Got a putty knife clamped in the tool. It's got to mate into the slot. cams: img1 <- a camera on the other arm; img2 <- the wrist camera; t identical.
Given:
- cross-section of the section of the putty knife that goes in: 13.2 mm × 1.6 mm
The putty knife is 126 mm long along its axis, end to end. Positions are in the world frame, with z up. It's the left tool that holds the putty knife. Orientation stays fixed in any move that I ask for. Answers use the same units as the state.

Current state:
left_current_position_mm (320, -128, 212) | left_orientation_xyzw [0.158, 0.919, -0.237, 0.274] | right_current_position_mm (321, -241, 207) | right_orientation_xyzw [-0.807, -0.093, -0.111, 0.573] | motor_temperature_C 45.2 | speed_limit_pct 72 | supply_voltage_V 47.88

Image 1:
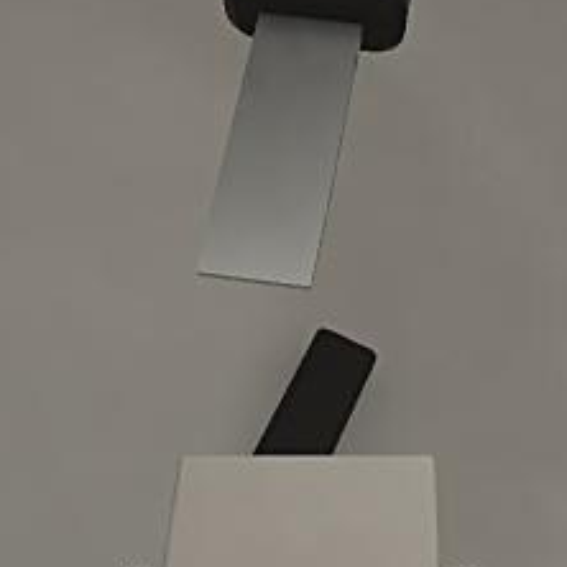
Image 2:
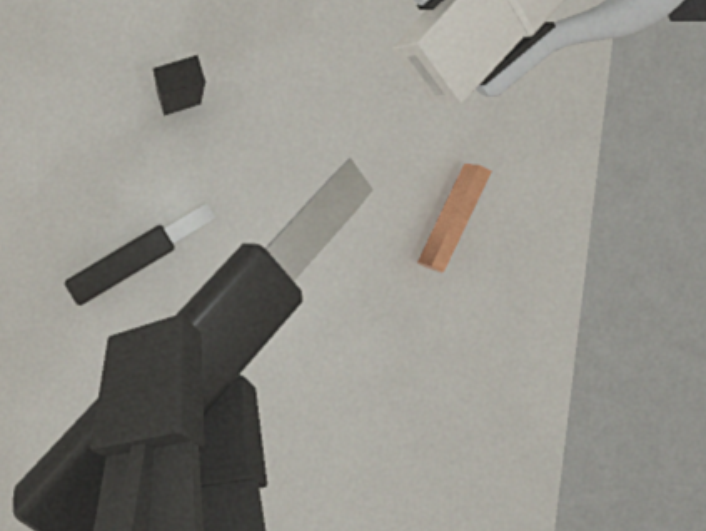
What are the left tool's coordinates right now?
(320, -128, 212)
